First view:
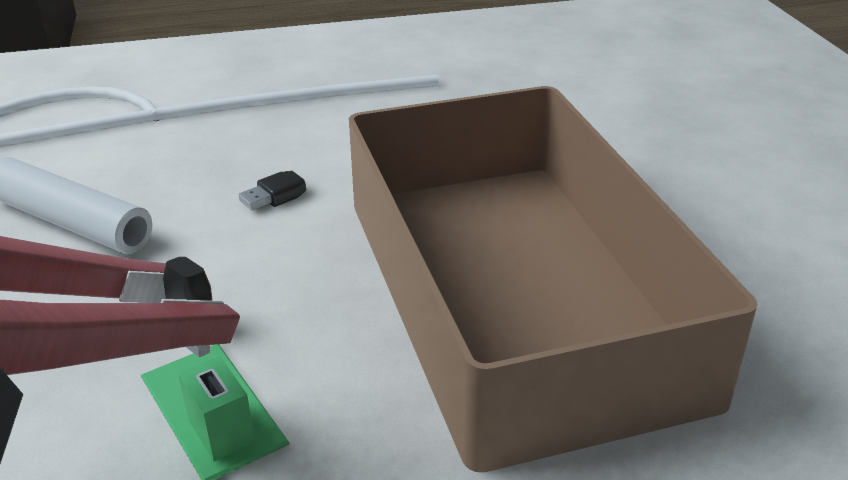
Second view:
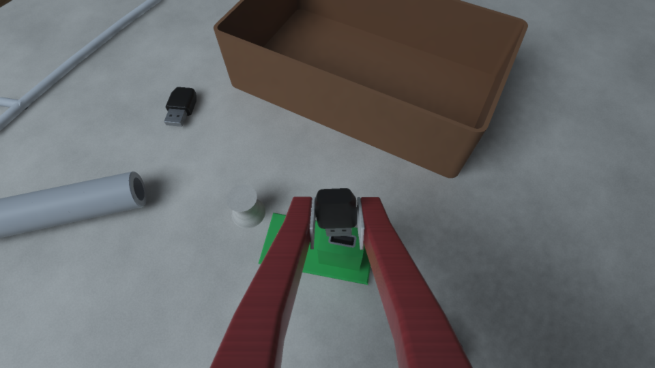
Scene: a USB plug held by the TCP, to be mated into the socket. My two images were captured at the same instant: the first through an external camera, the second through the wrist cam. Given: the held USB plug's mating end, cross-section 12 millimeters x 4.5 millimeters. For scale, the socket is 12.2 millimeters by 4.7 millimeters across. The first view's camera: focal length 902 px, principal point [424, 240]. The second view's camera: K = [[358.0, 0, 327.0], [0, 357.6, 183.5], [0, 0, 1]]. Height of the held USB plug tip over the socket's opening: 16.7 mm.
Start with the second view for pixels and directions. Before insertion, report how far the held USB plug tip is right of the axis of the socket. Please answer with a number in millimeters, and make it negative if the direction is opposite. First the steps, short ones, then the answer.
Leading end at [339, 232], socket at [342, 239]
Gap along the axis ≈ 16.7 mm
Pushed straight in, it lands at [338, 243]
Its miss has a component of 3.7 px left
Scale that way ≈ 1.92 px/mm
Offset = 3.7 / 1.92 = 1.9 mm
Answer: -1.9
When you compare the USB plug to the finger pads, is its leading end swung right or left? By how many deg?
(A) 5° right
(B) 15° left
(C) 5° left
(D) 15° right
A
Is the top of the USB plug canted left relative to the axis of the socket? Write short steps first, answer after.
Leading end at [339, 232]
30 mm back along its center line: [334, 198]
If it were straight, that would be at [340, 204]
The difference has a component of 7.0 px left
At about 2.45 px/mm, that's 7.0 / 2.45 = 2.9 mm
Its top leans asin(2.9 / 30) = 6° that way, so its leading end points right
Answer: Yes
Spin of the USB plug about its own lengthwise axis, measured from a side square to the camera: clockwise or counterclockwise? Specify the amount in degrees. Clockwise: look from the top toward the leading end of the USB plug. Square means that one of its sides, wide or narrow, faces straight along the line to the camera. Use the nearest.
7° clockwise
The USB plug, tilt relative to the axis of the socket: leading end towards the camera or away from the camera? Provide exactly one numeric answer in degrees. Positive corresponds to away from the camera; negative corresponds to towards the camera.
-6
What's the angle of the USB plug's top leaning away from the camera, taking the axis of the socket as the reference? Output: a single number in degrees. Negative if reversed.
6
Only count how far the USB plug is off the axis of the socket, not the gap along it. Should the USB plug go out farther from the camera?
Yes
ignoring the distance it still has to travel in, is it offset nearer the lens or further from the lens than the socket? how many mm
nearer the lens, 2.5 mm
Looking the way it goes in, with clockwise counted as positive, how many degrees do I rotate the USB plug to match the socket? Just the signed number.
+11
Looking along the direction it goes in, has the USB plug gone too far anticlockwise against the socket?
Yes
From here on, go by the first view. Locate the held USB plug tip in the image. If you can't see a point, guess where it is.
[195, 348]
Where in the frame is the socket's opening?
[212, 383]
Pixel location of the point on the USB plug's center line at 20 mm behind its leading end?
[188, 297]
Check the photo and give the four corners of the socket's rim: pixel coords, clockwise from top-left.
[198, 376], [211, 370], [225, 391], [212, 396]
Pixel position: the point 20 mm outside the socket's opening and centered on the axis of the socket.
[203, 340]
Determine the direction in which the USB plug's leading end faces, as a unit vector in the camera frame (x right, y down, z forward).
[-0.01, 0.89, 0.46]
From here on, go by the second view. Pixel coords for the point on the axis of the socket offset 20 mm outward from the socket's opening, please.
[343, 224]
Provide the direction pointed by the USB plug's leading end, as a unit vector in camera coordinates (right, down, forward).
[0.09, 0.57, 0.81]
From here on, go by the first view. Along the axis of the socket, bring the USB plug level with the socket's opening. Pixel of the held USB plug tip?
[202, 383]
